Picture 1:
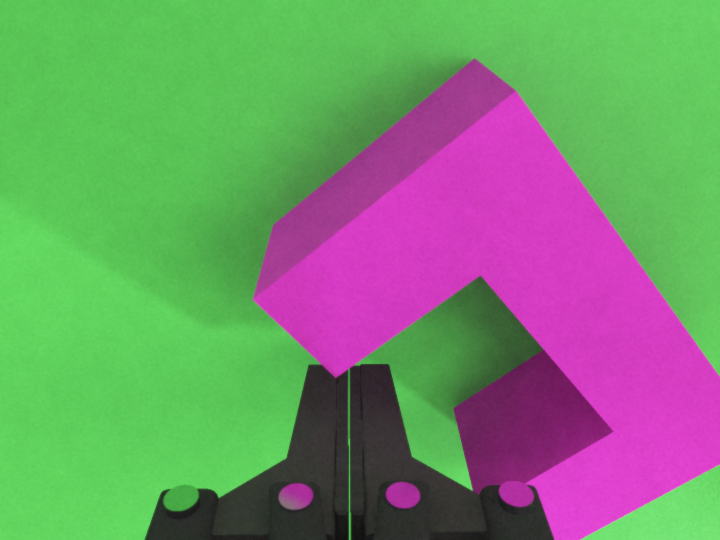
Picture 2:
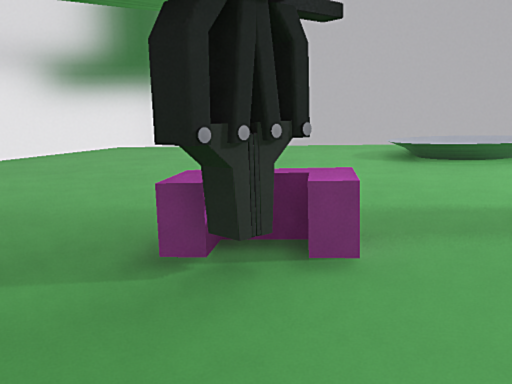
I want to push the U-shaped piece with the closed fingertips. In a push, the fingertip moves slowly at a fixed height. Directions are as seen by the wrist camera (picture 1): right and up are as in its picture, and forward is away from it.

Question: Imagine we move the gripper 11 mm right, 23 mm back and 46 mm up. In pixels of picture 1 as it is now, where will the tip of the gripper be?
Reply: (419, 132)

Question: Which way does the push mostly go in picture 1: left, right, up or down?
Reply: up

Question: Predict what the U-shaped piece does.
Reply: It slides, and turns clockwise by about 45° (seen from above).

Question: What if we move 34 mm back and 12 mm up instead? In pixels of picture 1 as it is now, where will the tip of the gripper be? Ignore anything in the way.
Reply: (344, 366)

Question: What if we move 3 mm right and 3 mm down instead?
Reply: (367, 416)

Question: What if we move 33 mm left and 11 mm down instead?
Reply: (173, 457)

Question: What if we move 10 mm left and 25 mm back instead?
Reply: (278, 437)
